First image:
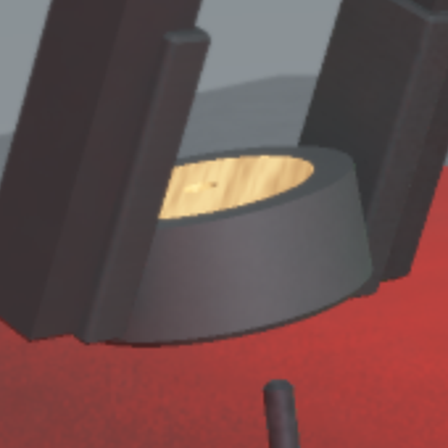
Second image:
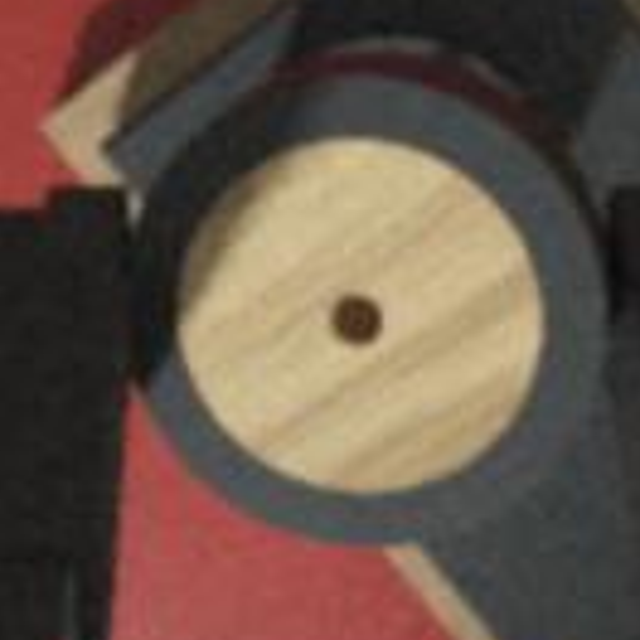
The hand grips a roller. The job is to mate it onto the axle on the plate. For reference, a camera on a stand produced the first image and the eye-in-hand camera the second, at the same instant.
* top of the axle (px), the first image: (277, 381)
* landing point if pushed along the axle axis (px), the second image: (383, 246)
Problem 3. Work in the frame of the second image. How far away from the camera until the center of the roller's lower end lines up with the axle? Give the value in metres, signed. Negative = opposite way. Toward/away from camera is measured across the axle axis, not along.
0.0069
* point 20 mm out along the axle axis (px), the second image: (368, 425)
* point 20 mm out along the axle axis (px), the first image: (255, 181)
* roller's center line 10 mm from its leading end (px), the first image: (203, 204)
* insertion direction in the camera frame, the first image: [0.11, 0.99, -0.02]
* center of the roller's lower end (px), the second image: (380, 273)
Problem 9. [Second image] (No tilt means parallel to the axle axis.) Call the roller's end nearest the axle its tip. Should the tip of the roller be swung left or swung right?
It should be swung left.
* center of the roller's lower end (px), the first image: (220, 300)
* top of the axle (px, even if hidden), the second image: (378, 335)
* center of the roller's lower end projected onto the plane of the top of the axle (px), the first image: (228, 375)
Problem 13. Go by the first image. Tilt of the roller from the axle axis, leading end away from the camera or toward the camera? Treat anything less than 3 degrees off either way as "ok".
away
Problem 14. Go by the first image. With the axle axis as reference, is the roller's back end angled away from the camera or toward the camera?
toward
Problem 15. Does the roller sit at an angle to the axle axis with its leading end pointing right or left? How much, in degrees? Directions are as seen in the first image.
4 degrees right
